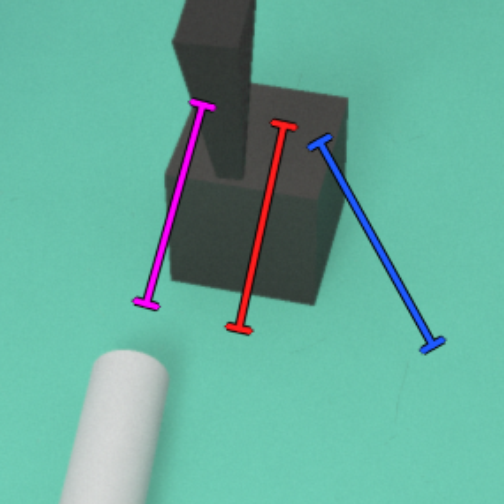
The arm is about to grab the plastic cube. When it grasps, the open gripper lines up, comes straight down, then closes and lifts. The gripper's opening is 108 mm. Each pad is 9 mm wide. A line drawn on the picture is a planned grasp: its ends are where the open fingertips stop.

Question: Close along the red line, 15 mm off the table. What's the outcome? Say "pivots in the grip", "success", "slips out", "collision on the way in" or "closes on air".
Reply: success
